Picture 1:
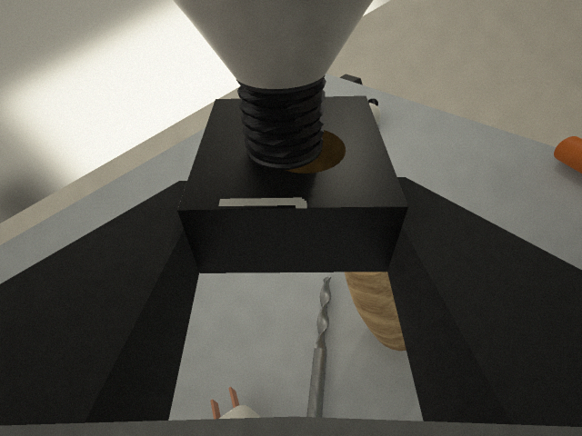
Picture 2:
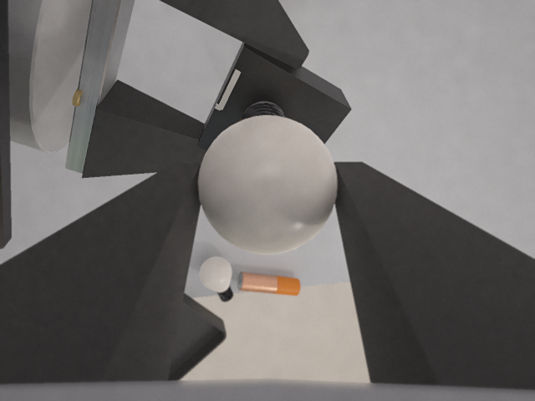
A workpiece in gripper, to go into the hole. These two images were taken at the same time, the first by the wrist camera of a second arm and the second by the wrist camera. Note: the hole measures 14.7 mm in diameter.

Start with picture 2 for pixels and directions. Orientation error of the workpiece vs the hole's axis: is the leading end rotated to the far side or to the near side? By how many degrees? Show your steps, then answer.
If it were straight, the workpiece would be seen about 26° from end-on
It's seen about 26° from end-on
Its rear end leans 26 - 26 = 0°
So: 0°
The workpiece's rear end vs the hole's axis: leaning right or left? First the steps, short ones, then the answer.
Leading end at (263, 121)
30 mm back along its center line: (267, 180)
If it were straight, that would be at (262, 180)
The difference has a component of 4.2 px right
At about 4.41 px/mm, that's 4.2 / 4.41 = 1.0 mm
Its rear end leans asin(1.0 / 30) = 2° that way, so its leading end points left
So: right
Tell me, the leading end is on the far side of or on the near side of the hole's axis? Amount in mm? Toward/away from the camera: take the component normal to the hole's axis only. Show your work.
Picture 2: leading end at (263, 121), hole at (260, 131)
Picture 1: leading end at (284, 149), hole at (305, 148)
Let g be the gap along the axis, d the offset away from picture 2's camera, and s the offset to the right in picture 2
s ≈ 1.1 mm
In picture 2 it looks -3.1 mm out along the axis: 0.47 g + 0.89 d - 0.01 s = -3.1
In picture 1 it looks -0.2 mm out along the axis: 0.83 g + 0.28 d + 0.48 s = -0.2
Solving: g = 0.4 mm, d = -3.7 mm
So: near side, 3.7 mm
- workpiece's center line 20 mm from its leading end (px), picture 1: (278, 25)
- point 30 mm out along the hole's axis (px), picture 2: (257, 192)
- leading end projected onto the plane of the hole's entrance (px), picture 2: (263, 121)
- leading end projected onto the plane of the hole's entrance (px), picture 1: (284, 150)
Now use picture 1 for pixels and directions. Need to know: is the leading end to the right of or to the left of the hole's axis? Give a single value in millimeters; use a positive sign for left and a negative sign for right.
3.7
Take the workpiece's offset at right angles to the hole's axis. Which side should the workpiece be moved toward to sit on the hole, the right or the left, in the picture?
right
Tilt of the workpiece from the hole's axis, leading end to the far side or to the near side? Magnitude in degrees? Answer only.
near side, 2°
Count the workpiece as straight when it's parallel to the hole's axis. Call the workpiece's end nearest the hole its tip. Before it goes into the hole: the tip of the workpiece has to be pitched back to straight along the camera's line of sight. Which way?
Away from the lens
